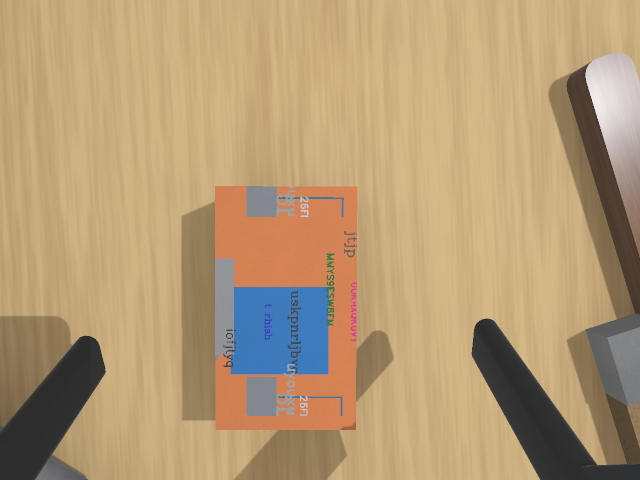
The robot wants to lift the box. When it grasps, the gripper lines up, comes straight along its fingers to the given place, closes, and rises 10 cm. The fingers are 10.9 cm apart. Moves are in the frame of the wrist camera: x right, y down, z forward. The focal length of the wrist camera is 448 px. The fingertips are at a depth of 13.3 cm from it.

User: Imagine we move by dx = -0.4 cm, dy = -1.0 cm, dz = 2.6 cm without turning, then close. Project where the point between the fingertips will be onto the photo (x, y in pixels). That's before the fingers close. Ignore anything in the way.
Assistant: (283, 300)

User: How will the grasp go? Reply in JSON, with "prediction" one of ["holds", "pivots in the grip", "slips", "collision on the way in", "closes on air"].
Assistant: {"prediction": "holds"}

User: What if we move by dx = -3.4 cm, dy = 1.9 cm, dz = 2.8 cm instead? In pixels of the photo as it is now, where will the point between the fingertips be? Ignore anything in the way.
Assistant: (200, 381)
